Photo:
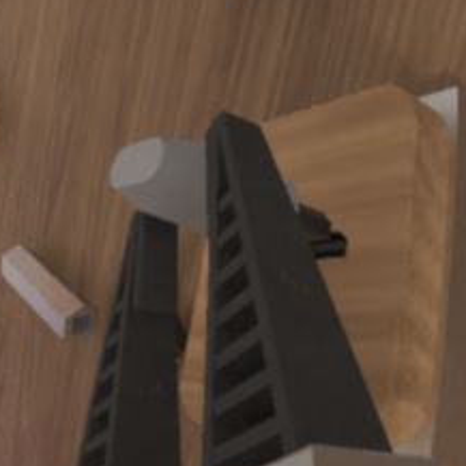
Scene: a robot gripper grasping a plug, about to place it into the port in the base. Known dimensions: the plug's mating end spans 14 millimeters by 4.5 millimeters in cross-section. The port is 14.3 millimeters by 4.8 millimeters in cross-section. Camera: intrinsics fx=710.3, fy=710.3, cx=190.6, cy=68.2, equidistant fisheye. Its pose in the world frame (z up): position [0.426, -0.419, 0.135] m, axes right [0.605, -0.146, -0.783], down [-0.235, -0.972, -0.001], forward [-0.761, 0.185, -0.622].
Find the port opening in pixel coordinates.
(316, 246)
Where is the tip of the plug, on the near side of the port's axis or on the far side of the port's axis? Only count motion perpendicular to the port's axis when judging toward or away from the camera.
Near side
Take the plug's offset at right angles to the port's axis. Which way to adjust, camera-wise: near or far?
Far.
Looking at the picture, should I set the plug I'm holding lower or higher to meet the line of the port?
lower
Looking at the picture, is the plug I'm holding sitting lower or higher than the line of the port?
higher
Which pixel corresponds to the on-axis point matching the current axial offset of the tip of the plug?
(280, 233)
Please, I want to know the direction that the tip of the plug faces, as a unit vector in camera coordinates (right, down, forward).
[0.78, 0.41, 0.48]
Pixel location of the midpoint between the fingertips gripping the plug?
(191, 175)
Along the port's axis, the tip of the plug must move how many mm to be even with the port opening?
8.7 mm
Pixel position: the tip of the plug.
(300, 229)
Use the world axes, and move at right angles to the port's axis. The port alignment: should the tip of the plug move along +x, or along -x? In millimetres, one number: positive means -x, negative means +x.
+4.5
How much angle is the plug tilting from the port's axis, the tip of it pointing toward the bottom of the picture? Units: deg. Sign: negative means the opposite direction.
0
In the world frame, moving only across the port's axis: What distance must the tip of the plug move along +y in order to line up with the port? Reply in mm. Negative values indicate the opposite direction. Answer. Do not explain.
-0.2
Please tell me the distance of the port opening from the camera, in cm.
12.3 cm
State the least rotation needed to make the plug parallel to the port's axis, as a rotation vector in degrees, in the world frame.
[0, 0, 0]
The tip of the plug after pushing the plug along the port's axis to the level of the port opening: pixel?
(335, 243)
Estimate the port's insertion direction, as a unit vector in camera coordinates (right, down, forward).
[0.78, 0.41, 0.48]
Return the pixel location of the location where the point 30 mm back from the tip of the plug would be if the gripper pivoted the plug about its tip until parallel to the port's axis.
(145, 167)
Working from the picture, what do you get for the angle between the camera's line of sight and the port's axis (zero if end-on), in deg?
46°
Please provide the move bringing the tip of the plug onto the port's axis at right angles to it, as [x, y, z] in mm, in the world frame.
[-4.5, -0.2, 0.0]
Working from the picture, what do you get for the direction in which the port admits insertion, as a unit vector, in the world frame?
[0.01, -0.42, -0.91]
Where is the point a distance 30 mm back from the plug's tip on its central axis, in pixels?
(145, 167)
